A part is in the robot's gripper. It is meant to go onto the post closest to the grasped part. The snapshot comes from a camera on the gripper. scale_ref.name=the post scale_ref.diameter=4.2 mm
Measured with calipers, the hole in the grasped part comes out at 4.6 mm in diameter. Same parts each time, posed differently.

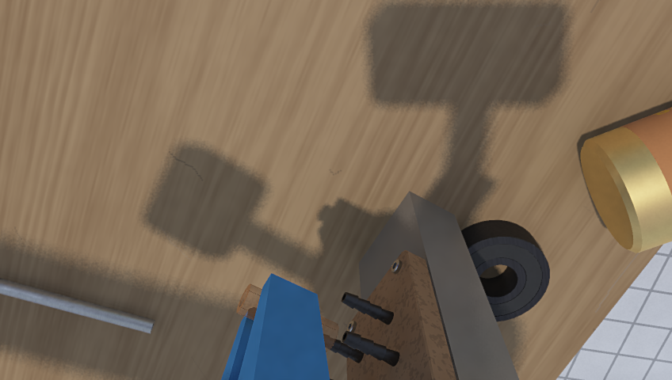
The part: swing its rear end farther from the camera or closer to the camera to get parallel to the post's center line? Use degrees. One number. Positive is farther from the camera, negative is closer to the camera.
0
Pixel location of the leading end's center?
(331, 337)
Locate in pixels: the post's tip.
(344, 336)

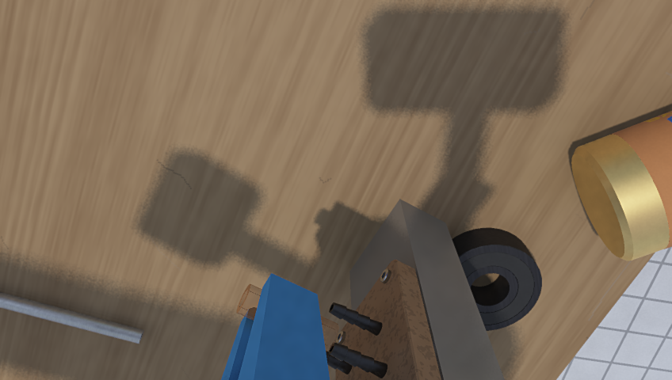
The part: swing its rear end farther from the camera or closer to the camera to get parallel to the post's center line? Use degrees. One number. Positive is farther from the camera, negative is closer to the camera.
0
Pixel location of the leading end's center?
(331, 337)
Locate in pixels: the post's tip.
(331, 348)

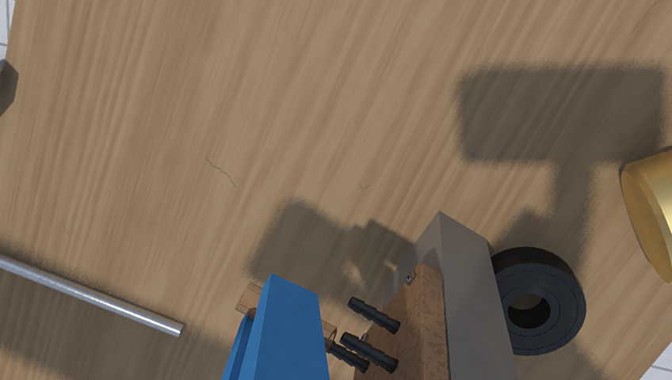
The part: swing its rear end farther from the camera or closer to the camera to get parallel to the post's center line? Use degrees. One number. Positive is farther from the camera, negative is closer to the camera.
1
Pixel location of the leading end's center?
(330, 341)
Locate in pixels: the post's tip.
(342, 337)

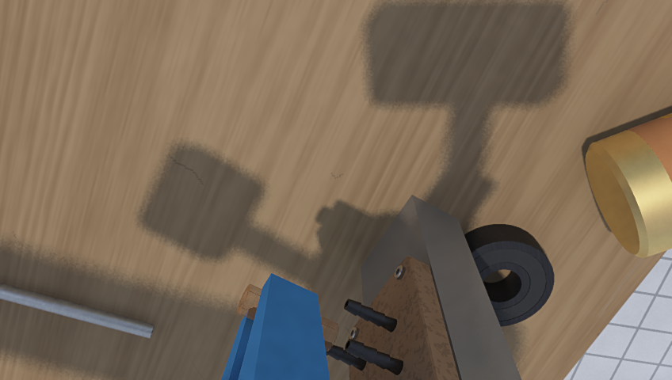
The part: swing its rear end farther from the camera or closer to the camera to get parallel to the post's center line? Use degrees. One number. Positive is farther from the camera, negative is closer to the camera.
0
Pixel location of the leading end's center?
(331, 337)
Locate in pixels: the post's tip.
(347, 344)

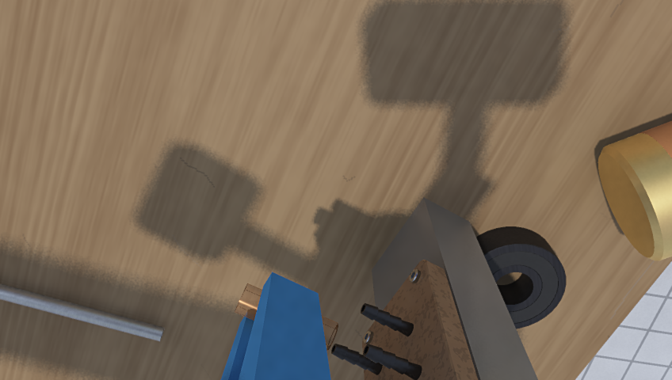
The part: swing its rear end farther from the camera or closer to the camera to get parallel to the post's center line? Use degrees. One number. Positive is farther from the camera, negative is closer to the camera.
-10
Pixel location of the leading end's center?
(332, 337)
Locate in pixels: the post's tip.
(366, 349)

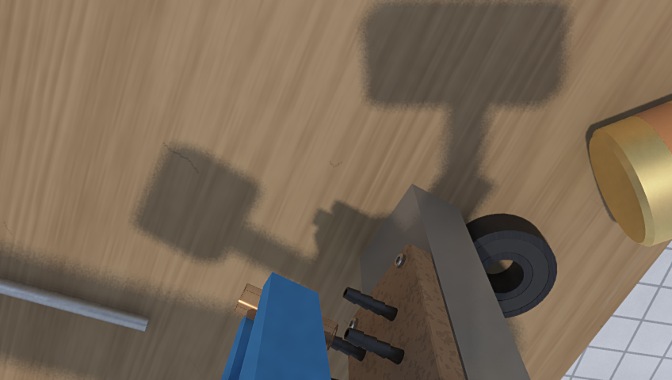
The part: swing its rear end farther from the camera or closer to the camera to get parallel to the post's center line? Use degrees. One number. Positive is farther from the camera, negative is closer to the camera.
-11
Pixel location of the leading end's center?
(332, 337)
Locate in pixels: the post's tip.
(346, 333)

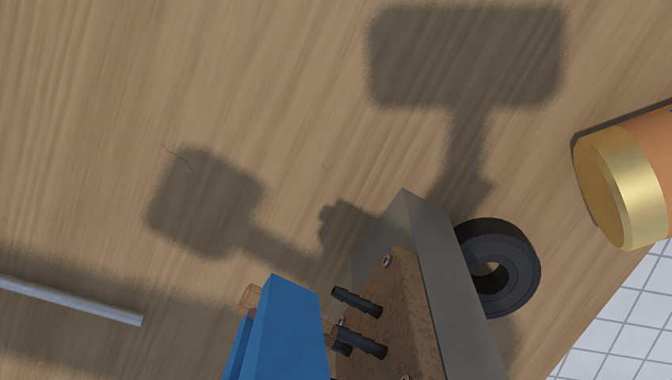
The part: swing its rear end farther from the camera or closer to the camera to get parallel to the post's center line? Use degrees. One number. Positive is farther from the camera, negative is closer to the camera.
3
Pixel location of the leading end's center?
(330, 339)
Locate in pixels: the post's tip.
(333, 329)

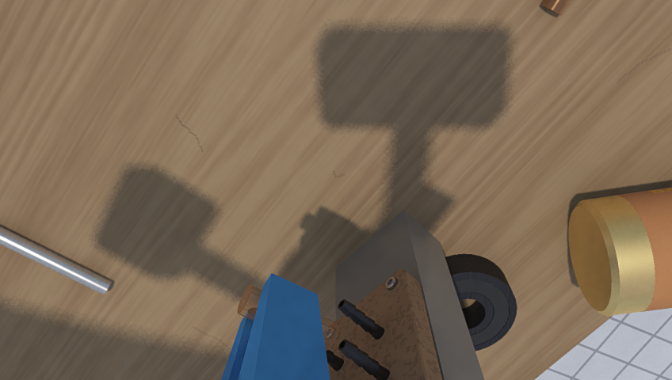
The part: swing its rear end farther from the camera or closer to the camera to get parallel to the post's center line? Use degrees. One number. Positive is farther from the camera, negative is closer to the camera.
-4
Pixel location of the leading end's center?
(331, 336)
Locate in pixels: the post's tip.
(342, 344)
